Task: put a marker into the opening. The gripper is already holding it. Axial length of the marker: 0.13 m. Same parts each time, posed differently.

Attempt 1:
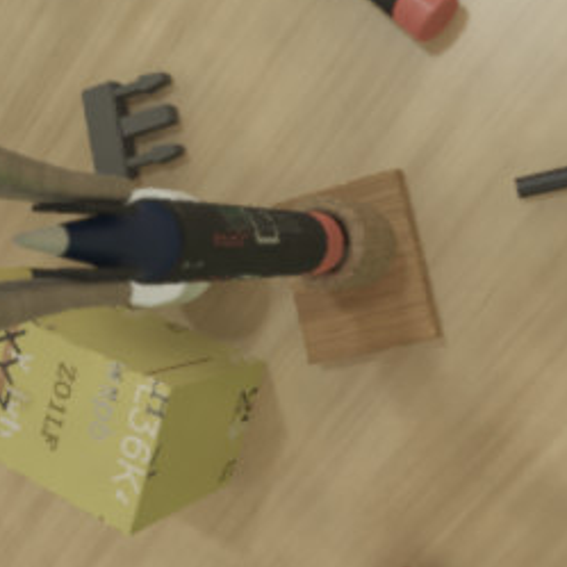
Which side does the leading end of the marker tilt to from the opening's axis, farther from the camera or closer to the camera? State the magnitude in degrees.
0 deg
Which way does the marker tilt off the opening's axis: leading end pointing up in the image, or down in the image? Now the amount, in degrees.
0 deg
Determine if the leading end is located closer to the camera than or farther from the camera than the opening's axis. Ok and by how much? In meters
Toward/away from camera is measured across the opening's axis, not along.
0.000 m
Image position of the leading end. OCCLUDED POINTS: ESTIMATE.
(315, 243)
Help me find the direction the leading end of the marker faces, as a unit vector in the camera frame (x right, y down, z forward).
[0.45, 0.00, 0.89]

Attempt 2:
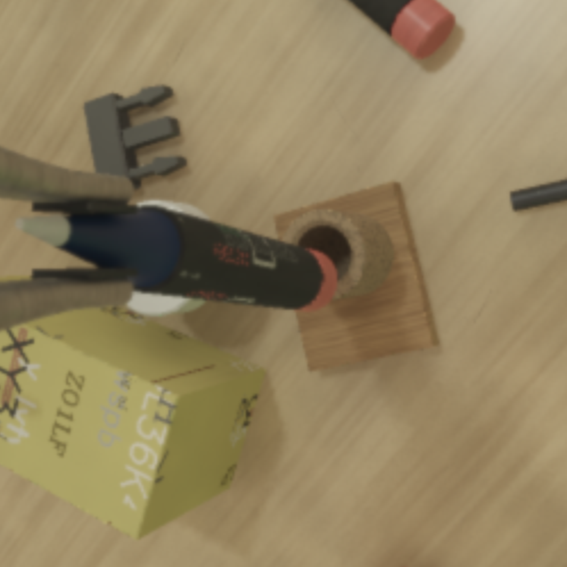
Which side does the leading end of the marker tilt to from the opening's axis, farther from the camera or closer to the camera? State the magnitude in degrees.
0 deg
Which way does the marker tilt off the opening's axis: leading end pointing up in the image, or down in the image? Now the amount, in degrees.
6 deg down
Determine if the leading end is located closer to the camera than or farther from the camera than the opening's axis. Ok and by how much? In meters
0.000 m
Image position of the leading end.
(309, 281)
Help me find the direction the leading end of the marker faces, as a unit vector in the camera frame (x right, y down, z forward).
[0.43, 0.11, 0.89]

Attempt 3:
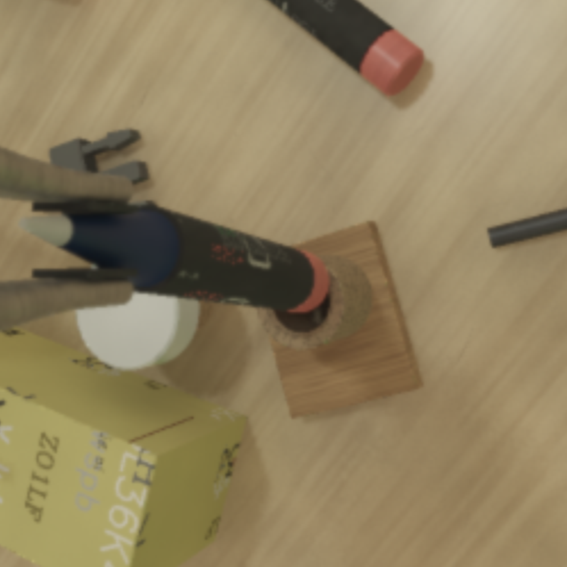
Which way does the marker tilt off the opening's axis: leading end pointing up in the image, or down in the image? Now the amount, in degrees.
6 deg down
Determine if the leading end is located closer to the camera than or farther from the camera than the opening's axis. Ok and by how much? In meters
0.002 m closer
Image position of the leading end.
(300, 281)
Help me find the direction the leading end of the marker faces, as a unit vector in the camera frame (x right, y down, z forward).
[0.41, 0.11, 0.91]

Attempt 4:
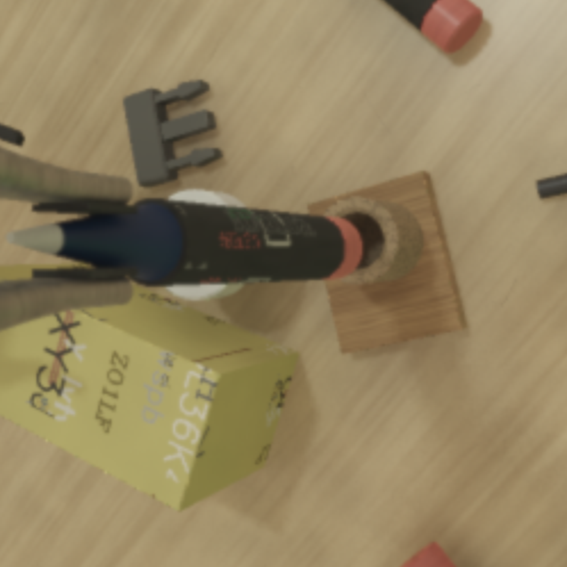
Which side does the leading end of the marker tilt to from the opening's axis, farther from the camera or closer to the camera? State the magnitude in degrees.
4 deg closer
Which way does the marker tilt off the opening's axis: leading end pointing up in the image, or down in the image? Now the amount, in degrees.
1 deg down
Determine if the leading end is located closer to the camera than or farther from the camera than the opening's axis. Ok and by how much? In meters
0.003 m closer
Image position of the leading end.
(334, 248)
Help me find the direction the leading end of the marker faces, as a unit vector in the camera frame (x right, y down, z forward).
[0.50, 0.01, 0.86]

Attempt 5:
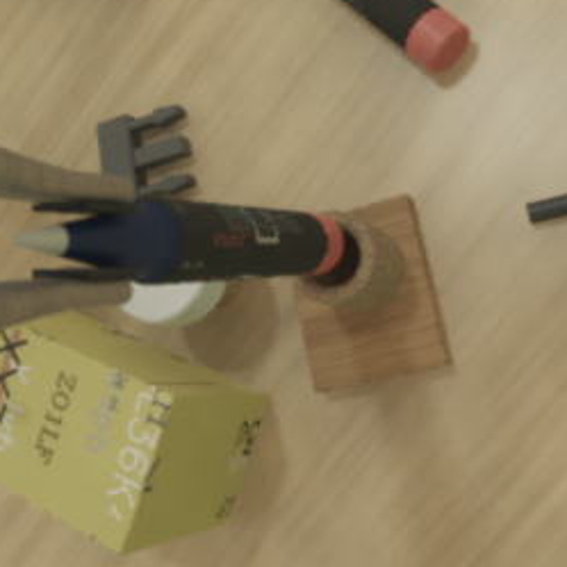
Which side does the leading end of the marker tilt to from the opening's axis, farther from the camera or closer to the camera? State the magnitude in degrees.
3 deg farther
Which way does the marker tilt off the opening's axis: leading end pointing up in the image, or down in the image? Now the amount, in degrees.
8 deg up
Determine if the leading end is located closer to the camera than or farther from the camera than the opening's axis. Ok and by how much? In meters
0.004 m farther
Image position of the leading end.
(315, 243)
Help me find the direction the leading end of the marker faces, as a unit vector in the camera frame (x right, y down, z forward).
[0.45, 0.00, 0.89]

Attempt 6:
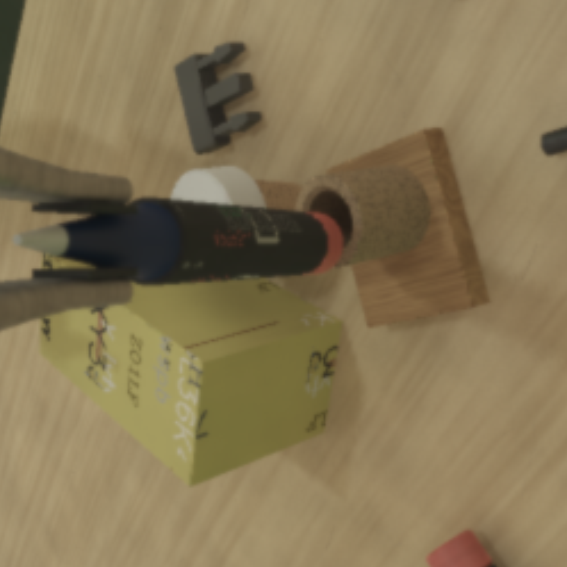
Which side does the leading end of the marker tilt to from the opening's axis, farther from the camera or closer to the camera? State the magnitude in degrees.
25 deg farther
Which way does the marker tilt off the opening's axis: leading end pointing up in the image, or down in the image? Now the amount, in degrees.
5 deg down
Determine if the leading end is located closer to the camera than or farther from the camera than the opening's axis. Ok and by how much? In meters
0.001 m farther
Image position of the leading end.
(315, 243)
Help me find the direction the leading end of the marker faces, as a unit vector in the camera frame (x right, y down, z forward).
[0.45, 0.00, 0.89]
